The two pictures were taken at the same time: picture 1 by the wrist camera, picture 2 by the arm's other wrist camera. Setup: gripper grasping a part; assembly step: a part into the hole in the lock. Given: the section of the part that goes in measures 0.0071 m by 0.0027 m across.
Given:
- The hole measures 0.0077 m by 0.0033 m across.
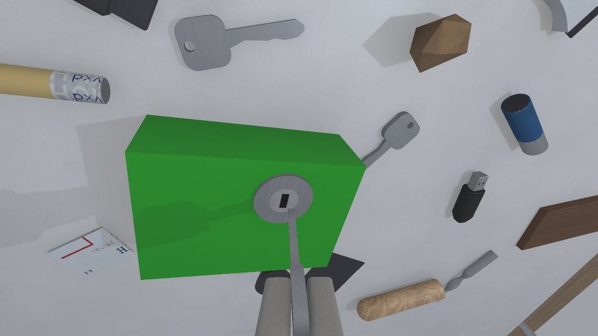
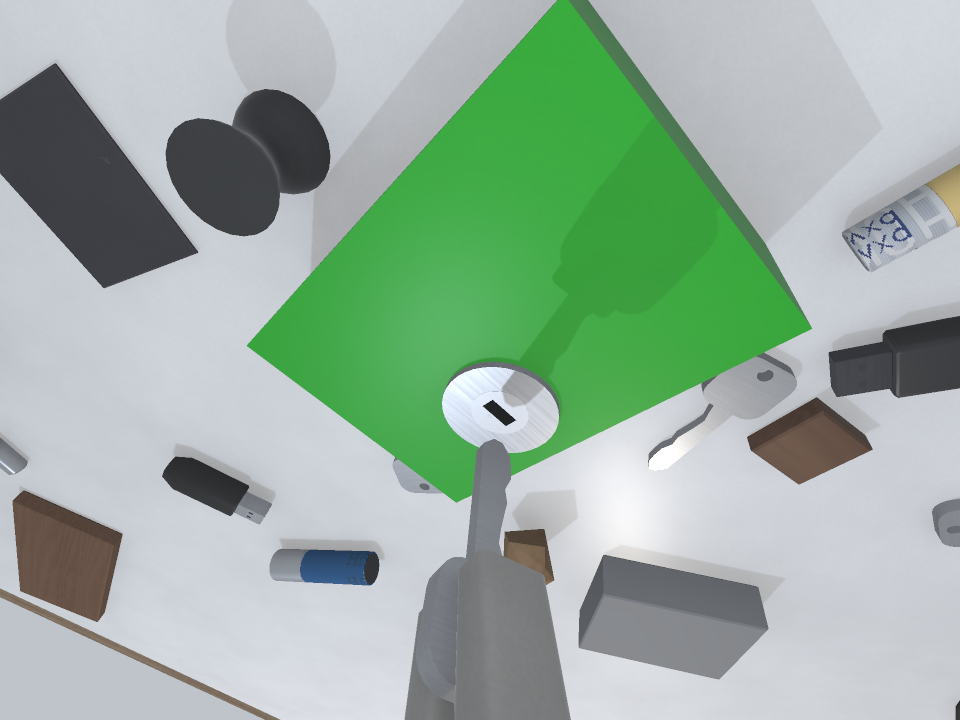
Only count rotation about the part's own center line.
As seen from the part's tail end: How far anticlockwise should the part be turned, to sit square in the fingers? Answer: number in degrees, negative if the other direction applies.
0
